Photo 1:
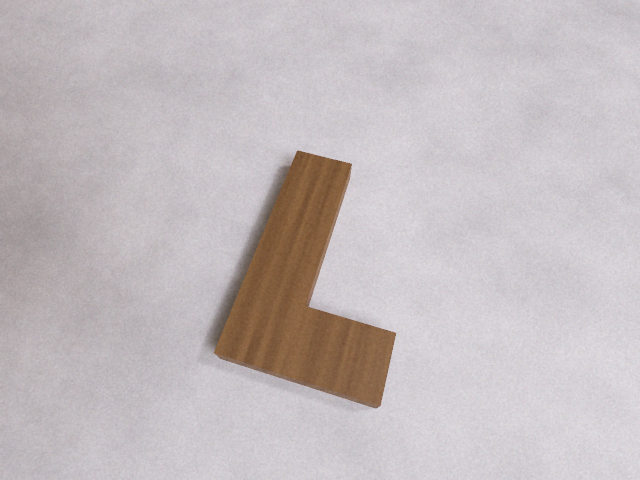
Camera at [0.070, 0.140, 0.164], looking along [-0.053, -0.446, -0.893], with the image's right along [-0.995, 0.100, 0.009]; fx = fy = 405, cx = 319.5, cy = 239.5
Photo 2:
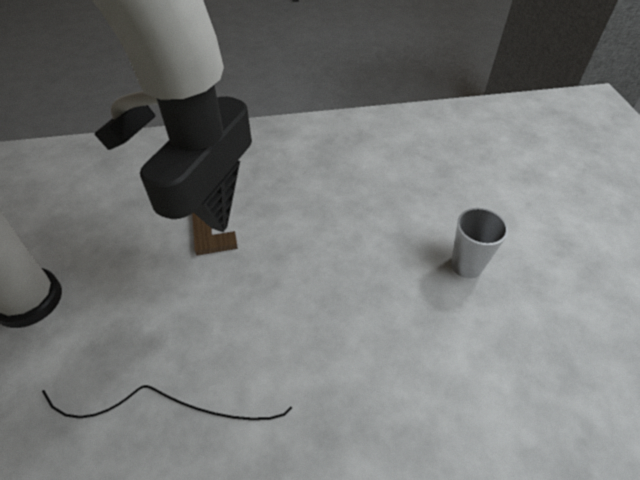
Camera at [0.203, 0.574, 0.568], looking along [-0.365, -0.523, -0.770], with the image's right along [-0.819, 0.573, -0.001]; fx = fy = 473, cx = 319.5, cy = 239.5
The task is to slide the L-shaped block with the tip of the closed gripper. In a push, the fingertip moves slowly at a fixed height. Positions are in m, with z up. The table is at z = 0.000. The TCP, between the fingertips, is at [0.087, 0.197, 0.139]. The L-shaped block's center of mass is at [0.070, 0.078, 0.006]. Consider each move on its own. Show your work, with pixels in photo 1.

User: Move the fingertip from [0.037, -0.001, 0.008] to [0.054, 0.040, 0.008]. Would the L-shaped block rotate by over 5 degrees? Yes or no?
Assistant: Center of mass: [303, 278]
Path: [354, 125] to [330, 196]
The line of the push goes through the center of mass.
That leaves almost no lever to turn it.
Answer: No

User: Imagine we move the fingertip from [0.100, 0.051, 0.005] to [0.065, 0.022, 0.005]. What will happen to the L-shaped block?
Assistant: Center of mass: [303, 278]
Path: [230, 227] to [304, 170]
Looking along the push, its line passes 0.041 m left of the center of mass.
Pushing on the left turns it clockwise.
Answer: It slides, and turns clockwise by about 10° (seen from above).
